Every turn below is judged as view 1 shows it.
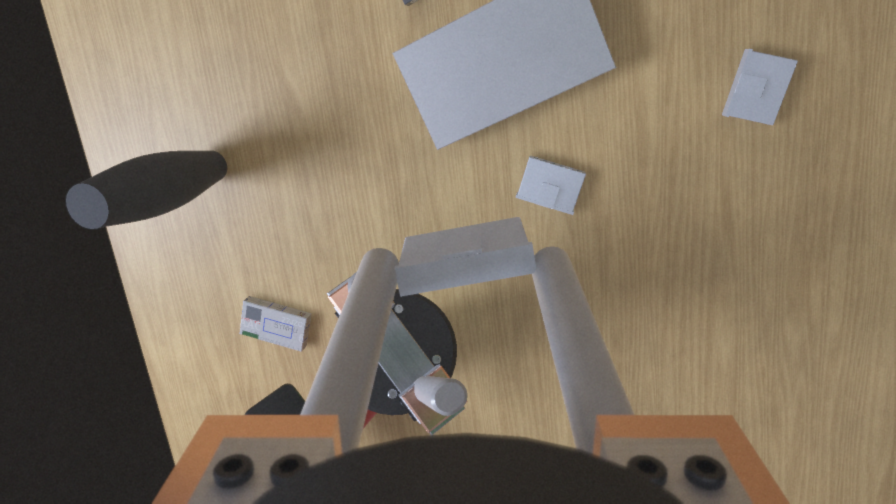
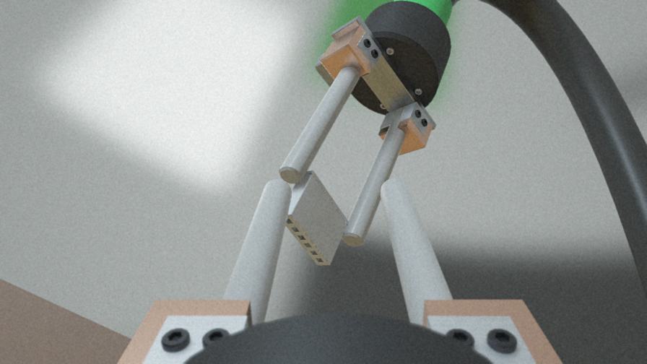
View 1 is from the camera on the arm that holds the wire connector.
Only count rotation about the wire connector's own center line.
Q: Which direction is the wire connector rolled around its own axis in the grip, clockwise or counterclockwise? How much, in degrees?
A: 10° counterclockwise
